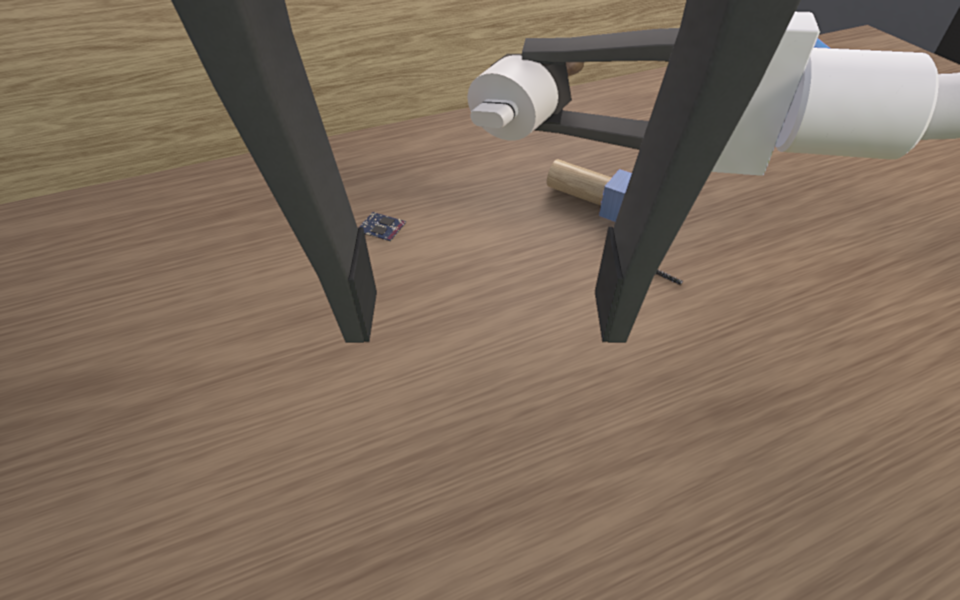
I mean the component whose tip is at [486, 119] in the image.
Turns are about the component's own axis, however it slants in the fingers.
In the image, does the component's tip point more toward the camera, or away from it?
Toward

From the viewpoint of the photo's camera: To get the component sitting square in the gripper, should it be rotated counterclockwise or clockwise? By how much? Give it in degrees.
14.9 degrees clockwise

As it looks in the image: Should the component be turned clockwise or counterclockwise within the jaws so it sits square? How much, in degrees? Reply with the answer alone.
14.9 degrees clockwise
